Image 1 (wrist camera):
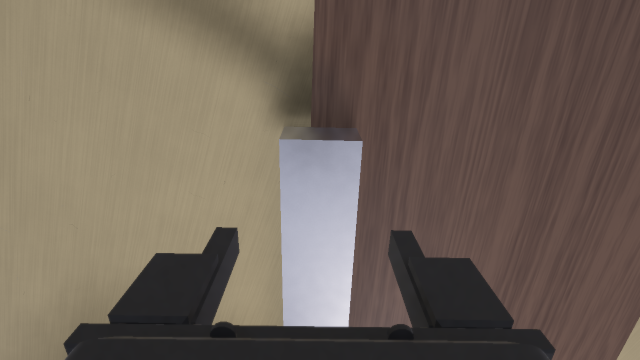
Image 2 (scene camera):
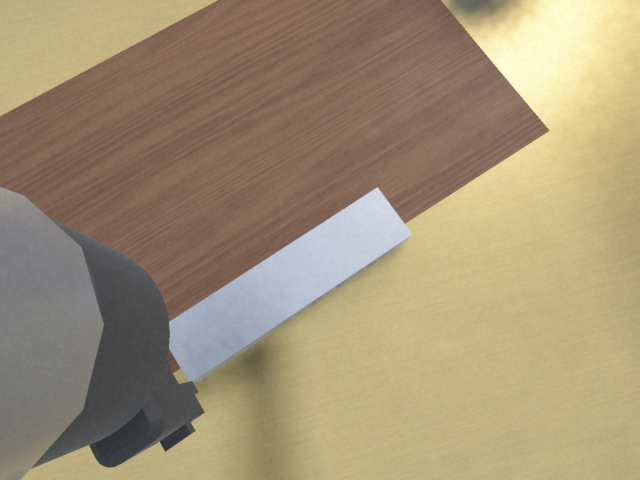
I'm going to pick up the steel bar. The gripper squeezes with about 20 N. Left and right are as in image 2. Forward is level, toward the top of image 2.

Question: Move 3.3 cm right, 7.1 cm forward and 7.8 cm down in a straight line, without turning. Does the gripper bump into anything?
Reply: Yes.
